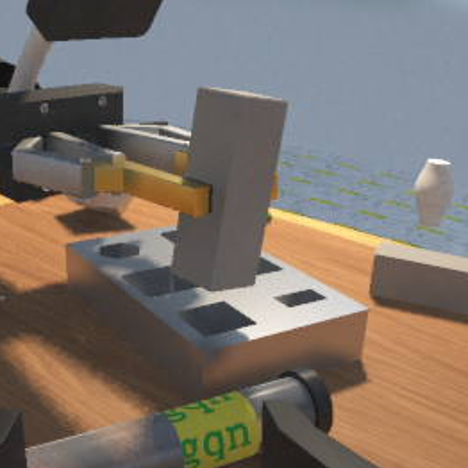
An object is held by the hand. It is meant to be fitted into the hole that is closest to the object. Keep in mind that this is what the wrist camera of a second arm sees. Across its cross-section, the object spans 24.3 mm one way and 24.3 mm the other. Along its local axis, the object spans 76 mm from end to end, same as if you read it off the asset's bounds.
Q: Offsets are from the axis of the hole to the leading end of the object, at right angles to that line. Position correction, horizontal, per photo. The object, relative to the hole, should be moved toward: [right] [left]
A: Right
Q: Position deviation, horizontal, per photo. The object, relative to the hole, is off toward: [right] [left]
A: Left
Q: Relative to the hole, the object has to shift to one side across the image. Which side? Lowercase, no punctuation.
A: right
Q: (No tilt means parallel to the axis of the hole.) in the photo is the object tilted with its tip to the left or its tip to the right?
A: left
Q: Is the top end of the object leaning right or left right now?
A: Right
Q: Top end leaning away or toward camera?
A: away
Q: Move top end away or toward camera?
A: toward
